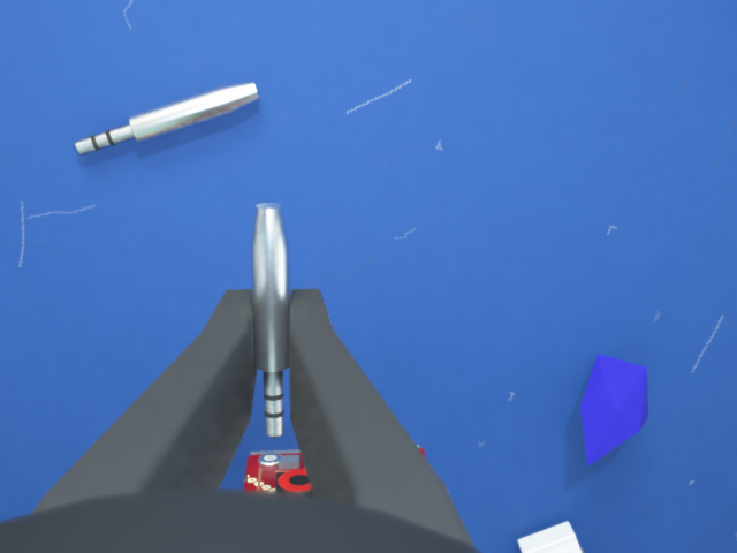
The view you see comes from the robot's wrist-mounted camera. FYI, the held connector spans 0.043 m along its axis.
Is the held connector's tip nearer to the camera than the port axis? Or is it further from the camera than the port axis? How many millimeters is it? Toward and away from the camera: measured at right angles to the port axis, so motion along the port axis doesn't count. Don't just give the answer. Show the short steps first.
Leading end at (274, 434), port at (299, 480)
Gap along the axis ≈ 9.8 mm
Pushed straight in, it lands at (276, 482)
Its miss has a component of 1.2 px nearer to the camera
Scale that way ≈ 2.74 px/mm
Offset = 1.2 / 2.74 = 0.4 mm
Final answer: 0.4 mm nearer

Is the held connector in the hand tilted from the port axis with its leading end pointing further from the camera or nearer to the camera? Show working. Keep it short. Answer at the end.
If it were straight, the held connector would be seen about 63° from end-on
It's seen about 61° from end-on
Its back end leans 63 - 61 = 2° nearer to the camera, so its leading end points further from the camera
Final answer: further

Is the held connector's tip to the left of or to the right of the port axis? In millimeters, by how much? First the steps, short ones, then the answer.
Leading end at (274, 434), port at (299, 480)
Gap along the axis ≈ 9.8 mm
Pushed straight in, it lands at (276, 482)
Its miss has a component of 23.1 px to the left
Scale that way ≈ 5.43 px/mm
Offset = 23.1 / 5.43 = 4.3 mm
Final answer: 4.3 mm left

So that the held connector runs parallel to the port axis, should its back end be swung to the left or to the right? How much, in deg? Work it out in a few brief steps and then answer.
Leading end at (274, 434)
30 mm back along its center line: (270, 278)
If it were straight, that would be at (267, 276)
The difference has a component of 3.7 px to the right
At about 5.89 px/mm, that's 3.7 / 5.89 = 0.6 mm
Its back end leans asin(0.6 / 30) = 1° that way, so its leading end points to the left
Final answer: 1° left

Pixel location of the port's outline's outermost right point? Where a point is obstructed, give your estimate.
(310, 479)

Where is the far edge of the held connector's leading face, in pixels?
(274, 431)

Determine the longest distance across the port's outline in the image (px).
22

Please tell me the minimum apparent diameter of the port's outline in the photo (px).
11

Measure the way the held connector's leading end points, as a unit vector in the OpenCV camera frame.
[-0.01, 0.94, 0.33]

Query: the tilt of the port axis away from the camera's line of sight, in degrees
60
